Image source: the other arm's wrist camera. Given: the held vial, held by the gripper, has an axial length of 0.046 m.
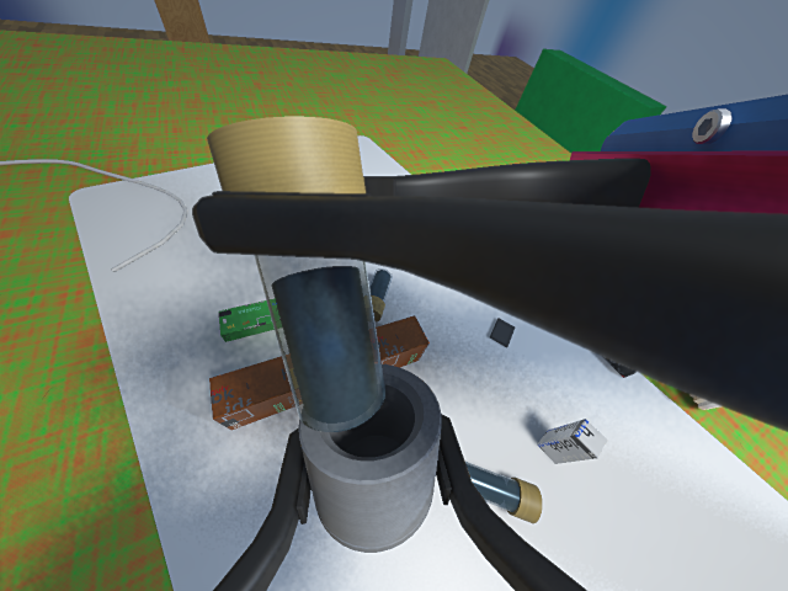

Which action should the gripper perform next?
Tilt the held vial's rear end 5.2° to the right and 10.3° toward the viewer, pivoting on its tip. Move the held vial 5.3 mm to the right. Then guide it straight in.
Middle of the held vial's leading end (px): [343, 402]
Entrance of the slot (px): [371, 409]
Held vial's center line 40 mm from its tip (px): [297, 185]
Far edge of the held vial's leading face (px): [343, 380]
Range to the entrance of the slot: 6.2 cm
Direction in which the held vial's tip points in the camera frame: [0.12, 0.94, 0.31]
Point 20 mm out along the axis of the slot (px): [366, 327]
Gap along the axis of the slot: 3.0 mm
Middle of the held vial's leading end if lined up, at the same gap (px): [370, 398]
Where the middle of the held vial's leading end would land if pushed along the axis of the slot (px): [344, 412]
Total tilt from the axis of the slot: 11.5°
